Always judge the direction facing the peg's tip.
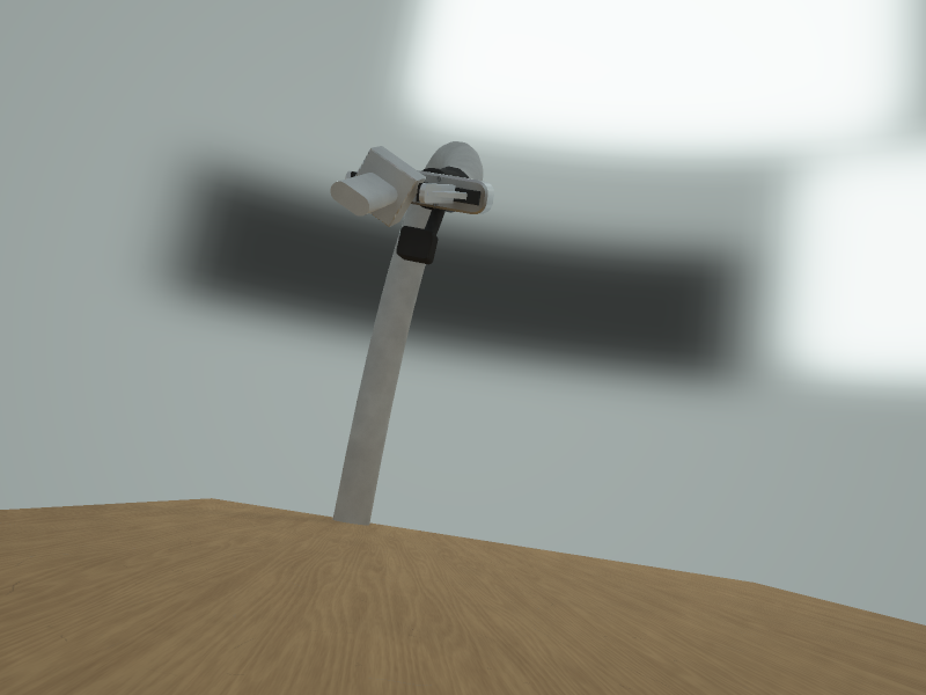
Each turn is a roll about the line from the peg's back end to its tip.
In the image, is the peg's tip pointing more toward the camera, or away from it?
Toward
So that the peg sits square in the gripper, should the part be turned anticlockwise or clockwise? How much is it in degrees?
Anticlockwise, 26°
